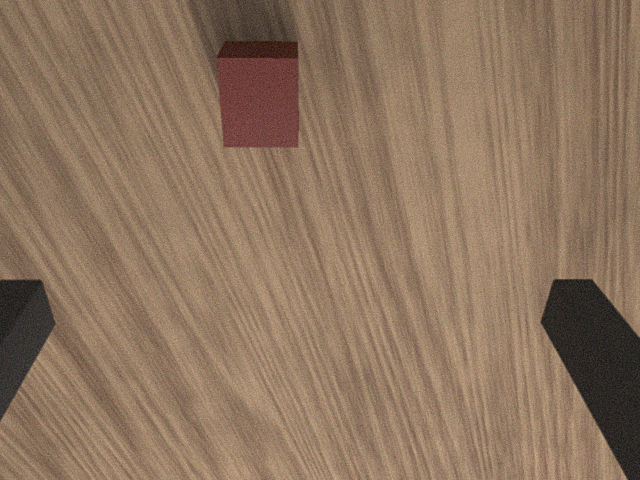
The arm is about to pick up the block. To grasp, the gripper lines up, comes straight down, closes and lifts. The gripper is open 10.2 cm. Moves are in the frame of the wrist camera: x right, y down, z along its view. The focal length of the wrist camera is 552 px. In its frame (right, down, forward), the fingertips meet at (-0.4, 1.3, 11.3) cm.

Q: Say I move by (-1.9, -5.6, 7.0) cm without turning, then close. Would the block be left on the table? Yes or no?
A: Yes

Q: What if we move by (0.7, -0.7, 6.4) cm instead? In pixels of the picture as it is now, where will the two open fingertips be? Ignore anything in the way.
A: (171, 258) and (487, 258)

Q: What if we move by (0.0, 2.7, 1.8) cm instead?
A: (86, 408) and (516, 404)

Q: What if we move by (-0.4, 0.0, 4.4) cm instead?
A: (112, 285) and (469, 284)

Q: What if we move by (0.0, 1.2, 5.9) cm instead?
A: (142, 321) and (469, 320)
